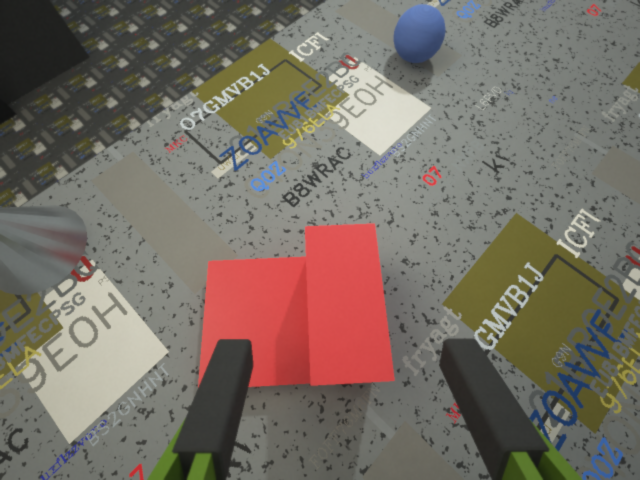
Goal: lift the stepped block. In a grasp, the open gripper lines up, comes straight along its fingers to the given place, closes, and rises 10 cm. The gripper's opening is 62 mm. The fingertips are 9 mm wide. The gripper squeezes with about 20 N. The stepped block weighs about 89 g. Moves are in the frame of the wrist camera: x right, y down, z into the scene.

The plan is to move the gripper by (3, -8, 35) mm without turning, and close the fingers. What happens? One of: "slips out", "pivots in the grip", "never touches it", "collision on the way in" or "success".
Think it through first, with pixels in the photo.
Open fingertips: (277, 306) and (419, 306)
Their height above the table: 18 mm
Way in: clear.
The fingers overlap it by 41 mm from their tips.
Width at the pads: 28 mm
Once gripped, the pads press on it head-on.
Weight: about 89 g
Center of mass: (315, 312)
The pads can hold that.
Answer: success

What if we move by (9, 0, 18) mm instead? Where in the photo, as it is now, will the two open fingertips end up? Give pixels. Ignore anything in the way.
(284, 337) and (445, 336)

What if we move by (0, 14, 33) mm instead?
(268, 359) and (412, 359)
